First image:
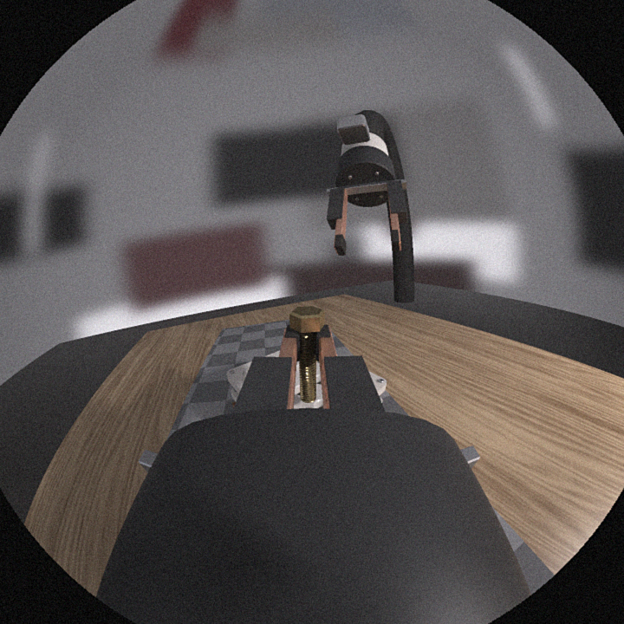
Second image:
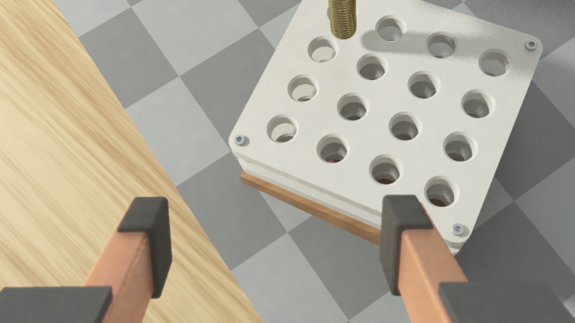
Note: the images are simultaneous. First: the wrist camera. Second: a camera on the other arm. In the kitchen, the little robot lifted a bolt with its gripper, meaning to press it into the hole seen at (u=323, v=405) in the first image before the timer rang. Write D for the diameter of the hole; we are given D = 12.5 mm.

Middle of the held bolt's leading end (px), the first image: (308, 398)
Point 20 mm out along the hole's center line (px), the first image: (323, 385)
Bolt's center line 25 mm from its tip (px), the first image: (307, 370)
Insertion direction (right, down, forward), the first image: [0.00, 0.94, 0.34]
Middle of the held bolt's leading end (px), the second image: (343, 29)
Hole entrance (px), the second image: (323, 49)
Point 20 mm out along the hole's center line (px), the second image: (320, 25)
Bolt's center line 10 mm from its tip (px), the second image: (343, 17)
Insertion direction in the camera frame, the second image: [0.12, 0.34, 0.93]
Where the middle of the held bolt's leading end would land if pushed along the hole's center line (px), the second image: (344, 38)
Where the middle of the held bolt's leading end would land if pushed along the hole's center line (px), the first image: (308, 405)

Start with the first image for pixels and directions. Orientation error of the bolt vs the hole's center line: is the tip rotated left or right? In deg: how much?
0°

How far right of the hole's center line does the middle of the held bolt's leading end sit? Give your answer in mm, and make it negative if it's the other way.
-11.2

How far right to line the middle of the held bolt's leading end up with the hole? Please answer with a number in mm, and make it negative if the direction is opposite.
11.2

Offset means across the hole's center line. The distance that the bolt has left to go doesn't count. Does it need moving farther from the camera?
Yes.

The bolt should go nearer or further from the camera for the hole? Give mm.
Further, 1.0 mm.

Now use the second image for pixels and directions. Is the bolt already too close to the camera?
No

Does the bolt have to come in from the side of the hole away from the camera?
Yes
